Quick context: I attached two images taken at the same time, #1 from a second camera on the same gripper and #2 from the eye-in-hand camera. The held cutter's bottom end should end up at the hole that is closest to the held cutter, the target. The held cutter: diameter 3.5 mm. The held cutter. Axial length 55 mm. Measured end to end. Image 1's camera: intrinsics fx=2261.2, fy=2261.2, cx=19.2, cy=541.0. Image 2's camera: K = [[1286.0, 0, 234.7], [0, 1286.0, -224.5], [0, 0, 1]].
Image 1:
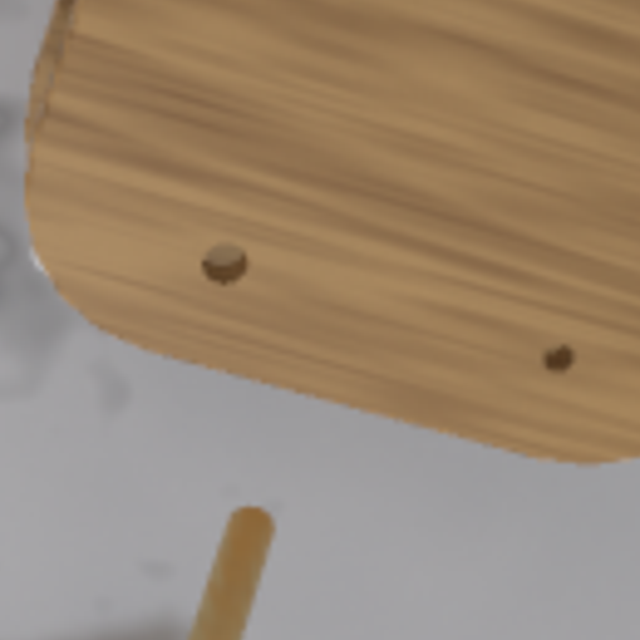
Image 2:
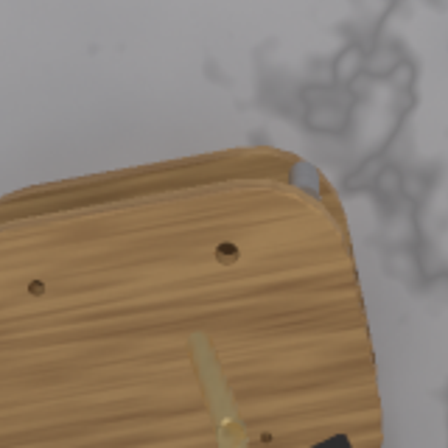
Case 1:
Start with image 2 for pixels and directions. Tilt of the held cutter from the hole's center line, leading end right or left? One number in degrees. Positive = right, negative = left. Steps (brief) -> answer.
Leading end at (199, 343)
20 mm back along its center line: (224, 414)
If it were straight, that would be at (187, 436)
The difference has a component of 34.3 px right
At about 8.74 px/mm, that's 34.3 / 8.74 = 3.9 mm
Its tail end leans asin(3.9 / 20) = 11° that way, so its leading end points left
So: -11

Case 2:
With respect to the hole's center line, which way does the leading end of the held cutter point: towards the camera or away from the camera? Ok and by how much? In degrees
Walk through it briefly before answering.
Leading end at (199, 343)
20 mm back along its center line: (224, 414)
If it were straight, that would be at (187, 436)
The difference has a component of 22.8 px towards the camera
At about 8.29 px/mm, that's 22.8 / 8.29 = 2.8 mm
Its tail end leans asin(2.8 / 20) = 8° that way, so its leading end points away from the camera
So: Away, 8°

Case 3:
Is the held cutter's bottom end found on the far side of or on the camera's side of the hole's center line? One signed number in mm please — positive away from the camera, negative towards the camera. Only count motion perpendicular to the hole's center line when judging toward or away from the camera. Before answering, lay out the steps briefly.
Image 2: leading end at (199, 343), hole at (227, 253)
Image 1: leading end at (251, 524), hole at (225, 264)
Let g be the gap along the axis, d the offset away from image 2's camera, and s the offset to the right in image 2
s ≈ -2.5 mm
In image 2 it looks 11.3 mm out along the axis: 0.43 g + 0.9 d + 0.01 s = 11.3
In image 1 it looks 19.0 mm out along the axis: 0.43 g - 0.63 d - 0.65 s = 19.0
Solving: g = 34.6 mm, d = -4.0 mm
So: -4.0
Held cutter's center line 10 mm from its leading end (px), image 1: (228, 597)
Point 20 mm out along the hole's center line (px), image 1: (242, 374)
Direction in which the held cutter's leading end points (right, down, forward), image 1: [0.25, -0.52, 0.82]
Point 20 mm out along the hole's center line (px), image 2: (220, 318)
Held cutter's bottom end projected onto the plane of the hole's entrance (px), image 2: (213, 227)
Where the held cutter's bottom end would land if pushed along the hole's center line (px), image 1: (220, 313)

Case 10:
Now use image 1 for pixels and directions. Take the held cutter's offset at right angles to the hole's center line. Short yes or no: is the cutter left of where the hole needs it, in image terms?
Yes

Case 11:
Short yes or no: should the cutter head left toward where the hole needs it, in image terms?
No
